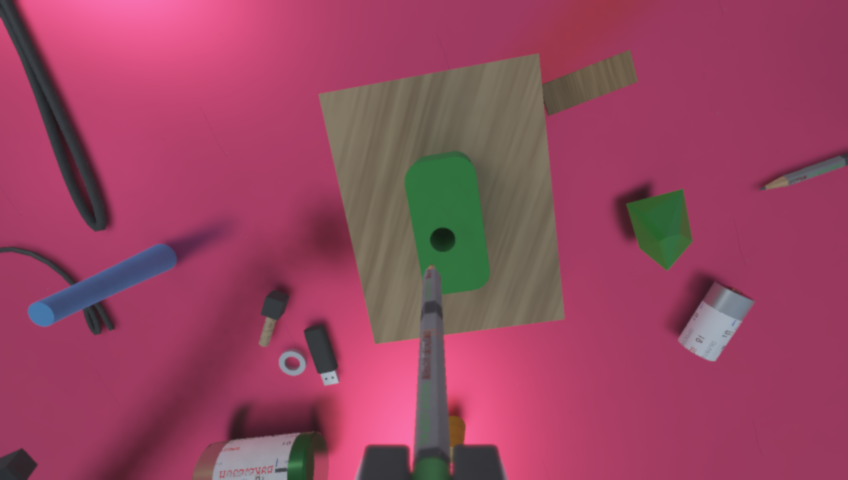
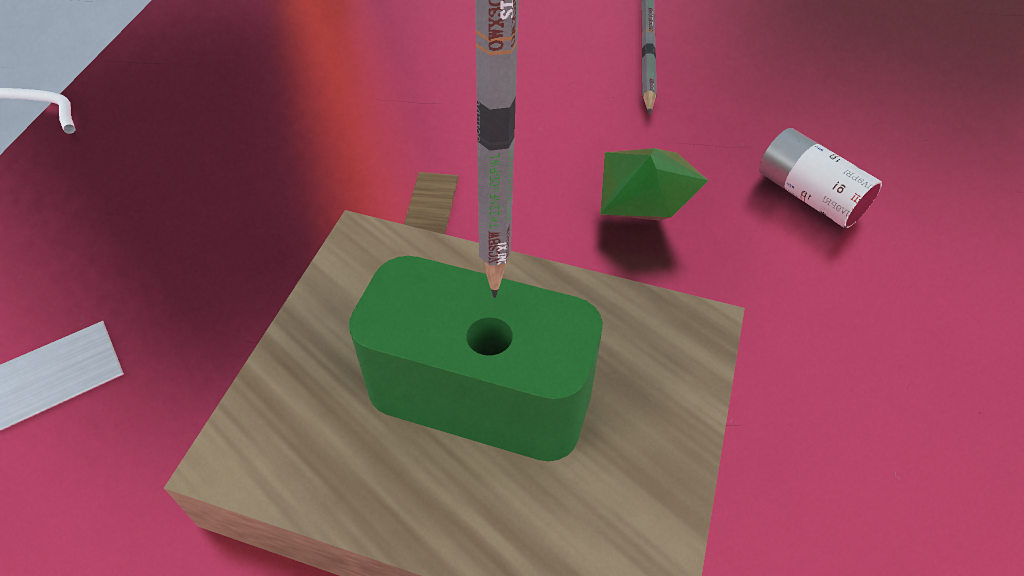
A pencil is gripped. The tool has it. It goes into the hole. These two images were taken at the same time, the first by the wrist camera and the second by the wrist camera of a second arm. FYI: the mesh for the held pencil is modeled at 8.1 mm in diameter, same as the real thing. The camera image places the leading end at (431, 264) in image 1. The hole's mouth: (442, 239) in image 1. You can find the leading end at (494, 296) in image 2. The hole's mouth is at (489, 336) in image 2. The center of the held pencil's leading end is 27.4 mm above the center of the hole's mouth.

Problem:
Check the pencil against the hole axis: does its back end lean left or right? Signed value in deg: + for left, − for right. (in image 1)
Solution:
-3

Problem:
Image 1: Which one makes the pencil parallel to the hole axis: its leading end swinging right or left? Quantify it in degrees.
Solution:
right, 3 degrees

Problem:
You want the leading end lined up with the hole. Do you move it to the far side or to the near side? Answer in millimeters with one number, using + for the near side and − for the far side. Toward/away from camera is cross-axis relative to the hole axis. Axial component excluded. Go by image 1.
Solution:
5
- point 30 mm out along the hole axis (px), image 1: (441, 256)
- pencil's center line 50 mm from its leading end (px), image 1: (431, 307)
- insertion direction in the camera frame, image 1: [0.04, -0.26, 0.96]
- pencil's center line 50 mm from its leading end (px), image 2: (495, 146)
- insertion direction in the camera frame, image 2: [-0.01, 0.62, 0.79]
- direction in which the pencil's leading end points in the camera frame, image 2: [-0.03, 0.65, 0.76]
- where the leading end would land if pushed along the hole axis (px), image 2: (496, 354)
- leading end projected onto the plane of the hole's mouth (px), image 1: (434, 248)
